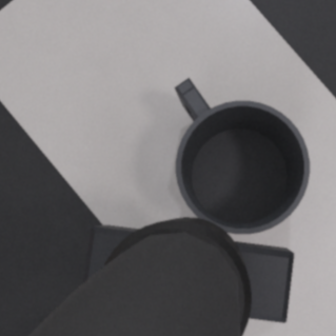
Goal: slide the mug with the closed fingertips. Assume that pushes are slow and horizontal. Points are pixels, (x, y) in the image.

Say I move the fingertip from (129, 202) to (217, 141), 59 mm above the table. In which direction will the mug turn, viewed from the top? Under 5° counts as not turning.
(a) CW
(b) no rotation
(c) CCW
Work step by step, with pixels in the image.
In the image, it goes mostly right.
The center of mass is at (235, 166).
The push's line passes above the center of mass.
Pushing right, above the center of mass, turns it clockwise.
Answer: a
